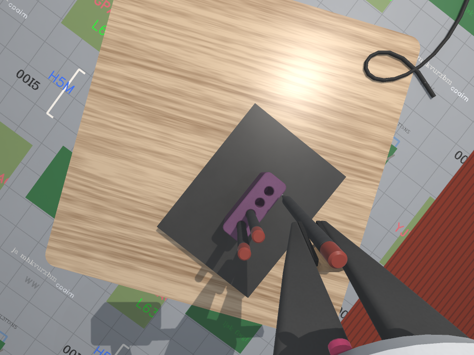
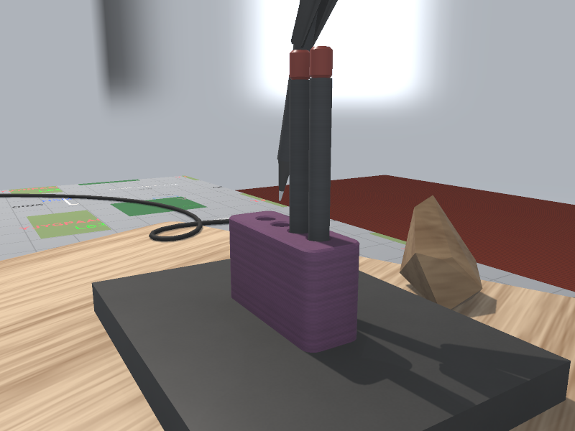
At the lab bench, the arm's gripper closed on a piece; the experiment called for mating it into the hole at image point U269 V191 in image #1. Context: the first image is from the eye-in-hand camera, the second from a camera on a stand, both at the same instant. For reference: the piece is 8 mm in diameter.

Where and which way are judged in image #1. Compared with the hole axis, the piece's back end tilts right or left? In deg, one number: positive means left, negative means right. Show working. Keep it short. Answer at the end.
Leading end at [282, 194]
50 mm back along its center line: [299, 214]
If it were straight, that would be at [298, 203]
The difference has a component of 0.8 px right
At about 1.54 px/mm, that's 0.8 / 1.54 = 0.5 mm
Its back end leans asin(0.5 / 50) = 1° that way, so its leading end points left
Answer: -1
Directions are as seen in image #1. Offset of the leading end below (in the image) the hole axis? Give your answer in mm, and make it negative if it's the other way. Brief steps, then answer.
Leading end at [282, 194], hole at [269, 191]
Gap along the axis ≈ 6.1 mm
Pushed straight in, it lands at [280, 194]
Its miss has a component of 2.7 px down in the image
Scale that way ≈ 1.1 px/mm
Offset = 2.7 / 1.1 = 2.5 mm
Answer: 2.5
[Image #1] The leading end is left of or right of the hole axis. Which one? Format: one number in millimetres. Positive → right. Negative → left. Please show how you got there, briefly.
Leading end at [282, 194], hole at [269, 191]
Gap along the axis ≈ 6.1 mm
Pushed straight in, it lands at [280, 194]
Its miss has a component of 11.6 px right
Scale that way ≈ 1.1 px/mm
Offset = 11.6 / 1.1 = 10.5 mm
Answer: 10.5
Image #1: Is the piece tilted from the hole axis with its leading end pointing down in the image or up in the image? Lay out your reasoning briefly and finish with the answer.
Leading end at [282, 194]
50 mm back along its center line: [299, 214]
If it were straight, that would be at [298, 203]
The difference has a component of 11.7 px down in the image
At about 1.53 px/mm, that's 11.7 / 1.53 = 7.6 mm
Its back end leans asin(7.6 / 50) = 9° that way, so its leading end points up in the image
Answer: Up
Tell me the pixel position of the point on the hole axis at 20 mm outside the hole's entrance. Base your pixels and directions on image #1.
[272, 193]
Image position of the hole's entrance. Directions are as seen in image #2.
[266, 218]
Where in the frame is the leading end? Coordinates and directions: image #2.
[279, 200]
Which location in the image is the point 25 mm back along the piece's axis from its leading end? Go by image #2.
[287, 146]
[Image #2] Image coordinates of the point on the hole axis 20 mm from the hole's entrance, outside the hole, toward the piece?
[265, 173]
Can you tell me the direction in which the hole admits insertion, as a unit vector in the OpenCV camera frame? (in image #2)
[0.00, 0.98, 0.22]
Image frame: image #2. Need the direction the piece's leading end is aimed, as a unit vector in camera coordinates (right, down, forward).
[-0.15, 0.96, 0.25]
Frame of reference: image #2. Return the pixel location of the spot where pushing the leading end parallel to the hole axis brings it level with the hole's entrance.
[279, 213]
